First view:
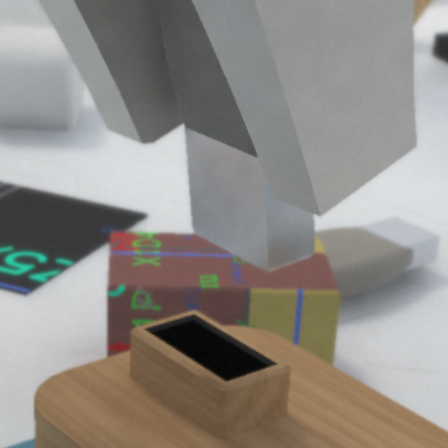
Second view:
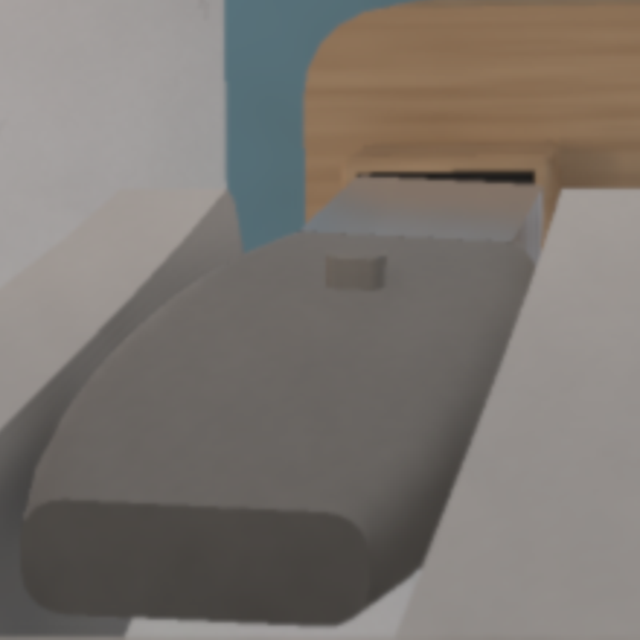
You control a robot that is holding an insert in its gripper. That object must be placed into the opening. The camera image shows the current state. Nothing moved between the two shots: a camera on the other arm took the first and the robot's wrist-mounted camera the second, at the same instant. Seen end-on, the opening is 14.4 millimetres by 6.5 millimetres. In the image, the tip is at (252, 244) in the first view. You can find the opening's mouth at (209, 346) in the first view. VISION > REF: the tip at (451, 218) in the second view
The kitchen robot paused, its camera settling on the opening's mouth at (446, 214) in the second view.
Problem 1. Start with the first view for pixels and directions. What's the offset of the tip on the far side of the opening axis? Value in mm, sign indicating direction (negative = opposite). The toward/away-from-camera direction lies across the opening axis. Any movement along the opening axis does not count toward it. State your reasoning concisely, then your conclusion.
The first view: tip at (252, 244), opening at (209, 346)
The second view: tip at (451, 218), opening at (446, 214)
Let g be the gap along the axis, d the offset away from the first view's camera, and s the offset to the right in the first view
s ≈ 4.1 mm
In the first view it looks 11.3 mm out along the axis: 0.89 g + 0.45 d - 0.01 s = 11.3
In the second view it looks 0.5 mm across the axis (right is positive): -1.0 d - 0.07 s = 0.5
Solving: g = 13.1 mm, d = -0.8 mm
Answer: -0.8

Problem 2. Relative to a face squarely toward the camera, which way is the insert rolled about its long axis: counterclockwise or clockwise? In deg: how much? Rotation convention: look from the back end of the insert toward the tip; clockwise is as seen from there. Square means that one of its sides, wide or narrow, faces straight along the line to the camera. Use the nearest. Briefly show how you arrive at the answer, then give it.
Across its tip, its midline runs from (230, 252) to (273, 237)
Square to the camera, that would run from (225, 246) to (278, 243)
So it's rolled about 36° counterclockwise
Answer: Counterclockwise, 36°

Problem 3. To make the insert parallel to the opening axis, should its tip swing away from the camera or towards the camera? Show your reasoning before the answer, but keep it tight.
Tip at (252, 244)
10 mm back along its center line: (247, 157)
If it were straight, that would be at (258, 156)
The difference has a component of 1.3 px towards the camera
At about 2.97 px/mm, that's 1.3 / 2.97 = 0.4 mm
Its back end leans asin(0.4 / 10) = 2° that way, so its tip points away from the camera
Answer: Towards

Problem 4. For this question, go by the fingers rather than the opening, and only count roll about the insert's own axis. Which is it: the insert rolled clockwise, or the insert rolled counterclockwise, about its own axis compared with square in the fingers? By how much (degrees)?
Clockwise, 3°

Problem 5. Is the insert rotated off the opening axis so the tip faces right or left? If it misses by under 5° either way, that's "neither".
Right

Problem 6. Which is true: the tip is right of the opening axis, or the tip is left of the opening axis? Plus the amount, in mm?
Right, 4.1 mm

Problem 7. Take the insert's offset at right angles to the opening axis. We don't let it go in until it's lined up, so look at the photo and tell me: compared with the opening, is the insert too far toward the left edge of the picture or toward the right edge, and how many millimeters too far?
Toward the right edge, 4.1 mm

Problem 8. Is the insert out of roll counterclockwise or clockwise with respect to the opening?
Clockwise

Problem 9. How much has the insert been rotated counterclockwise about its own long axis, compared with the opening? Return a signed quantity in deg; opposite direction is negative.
-3
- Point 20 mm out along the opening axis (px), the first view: (218, 179)
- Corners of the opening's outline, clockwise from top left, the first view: (149, 329), (193, 316), (272, 363), (227, 378)
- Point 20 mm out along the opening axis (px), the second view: (384, 278)
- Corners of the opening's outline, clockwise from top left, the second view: (361, 178), (530, 175), (531, 250), (362, 253)
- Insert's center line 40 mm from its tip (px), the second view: (225, 523)
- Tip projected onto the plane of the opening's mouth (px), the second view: (483, 183)
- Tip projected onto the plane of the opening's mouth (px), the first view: (244, 351)
